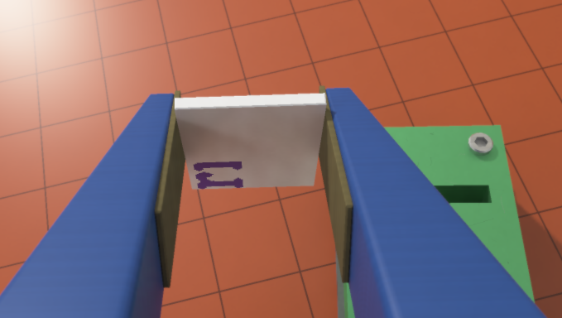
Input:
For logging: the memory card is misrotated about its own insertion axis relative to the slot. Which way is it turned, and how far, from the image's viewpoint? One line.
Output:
counterclockwise 3.1 degrees

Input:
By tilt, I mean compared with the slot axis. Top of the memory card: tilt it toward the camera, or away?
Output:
Away

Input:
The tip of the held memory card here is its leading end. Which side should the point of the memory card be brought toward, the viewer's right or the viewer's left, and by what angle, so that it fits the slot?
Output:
The viewer's right, 4.4°

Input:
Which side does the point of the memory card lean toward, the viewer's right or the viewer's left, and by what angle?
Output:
The viewer's left, 4.4°

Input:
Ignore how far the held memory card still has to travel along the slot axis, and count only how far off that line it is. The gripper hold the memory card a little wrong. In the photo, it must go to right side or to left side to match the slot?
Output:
Right side

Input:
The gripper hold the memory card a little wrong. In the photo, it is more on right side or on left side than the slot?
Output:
Left side

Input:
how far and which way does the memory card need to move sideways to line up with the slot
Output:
36.8 mm right

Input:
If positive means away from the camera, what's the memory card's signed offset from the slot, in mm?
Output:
-11.7 mm

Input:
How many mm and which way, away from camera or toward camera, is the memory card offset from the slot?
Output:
11.7 mm toward the camera.
